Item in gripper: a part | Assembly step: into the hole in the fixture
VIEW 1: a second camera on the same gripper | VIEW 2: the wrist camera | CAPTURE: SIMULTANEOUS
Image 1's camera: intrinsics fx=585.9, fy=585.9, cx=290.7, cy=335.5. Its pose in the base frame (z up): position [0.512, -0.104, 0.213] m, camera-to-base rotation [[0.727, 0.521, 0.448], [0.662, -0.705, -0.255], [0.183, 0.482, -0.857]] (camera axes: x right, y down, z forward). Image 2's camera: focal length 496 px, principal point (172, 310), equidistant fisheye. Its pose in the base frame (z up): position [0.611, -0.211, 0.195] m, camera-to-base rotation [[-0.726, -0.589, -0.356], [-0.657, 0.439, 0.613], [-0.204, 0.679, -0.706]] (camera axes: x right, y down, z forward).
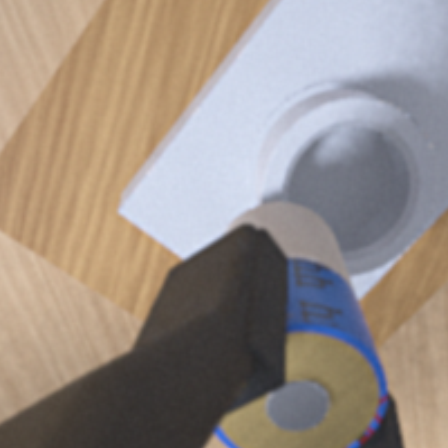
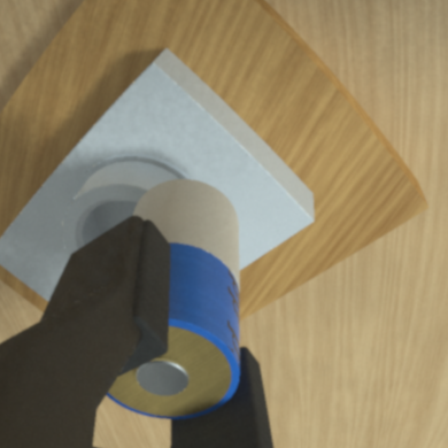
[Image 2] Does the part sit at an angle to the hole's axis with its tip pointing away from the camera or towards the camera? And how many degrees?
away, 4°

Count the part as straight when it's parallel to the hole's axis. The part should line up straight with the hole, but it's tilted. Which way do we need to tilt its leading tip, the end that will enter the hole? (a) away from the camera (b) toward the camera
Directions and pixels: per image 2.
b

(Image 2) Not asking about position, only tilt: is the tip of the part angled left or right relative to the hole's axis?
left

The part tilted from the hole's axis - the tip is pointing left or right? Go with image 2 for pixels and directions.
left

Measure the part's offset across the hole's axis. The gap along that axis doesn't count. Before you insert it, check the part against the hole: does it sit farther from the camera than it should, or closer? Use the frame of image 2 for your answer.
Closer

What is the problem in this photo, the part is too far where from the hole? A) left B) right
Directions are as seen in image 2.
B

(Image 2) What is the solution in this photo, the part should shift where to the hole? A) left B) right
A
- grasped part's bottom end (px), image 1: (277, 261)
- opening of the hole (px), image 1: (351, 194)
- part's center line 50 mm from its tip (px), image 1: (292, 368)
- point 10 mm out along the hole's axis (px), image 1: (362, 205)
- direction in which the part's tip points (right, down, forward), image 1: [-0.08, -0.52, 0.85]
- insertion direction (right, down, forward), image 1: [-0.18, -0.48, 0.86]
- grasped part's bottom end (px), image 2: (185, 225)
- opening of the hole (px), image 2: (127, 245)
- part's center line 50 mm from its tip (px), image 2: (168, 339)
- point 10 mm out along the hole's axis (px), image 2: (118, 263)
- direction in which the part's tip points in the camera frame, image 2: [0.10, -0.66, 0.75]
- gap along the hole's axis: 6.2 mm
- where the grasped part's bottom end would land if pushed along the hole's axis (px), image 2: (189, 215)
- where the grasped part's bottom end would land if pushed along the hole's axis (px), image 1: (273, 252)

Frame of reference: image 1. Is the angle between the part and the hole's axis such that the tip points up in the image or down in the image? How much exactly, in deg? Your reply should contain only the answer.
up, 2°

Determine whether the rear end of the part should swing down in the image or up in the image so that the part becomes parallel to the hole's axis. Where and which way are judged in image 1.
up

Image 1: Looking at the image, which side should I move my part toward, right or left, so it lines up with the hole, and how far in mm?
Right, 21.5 mm
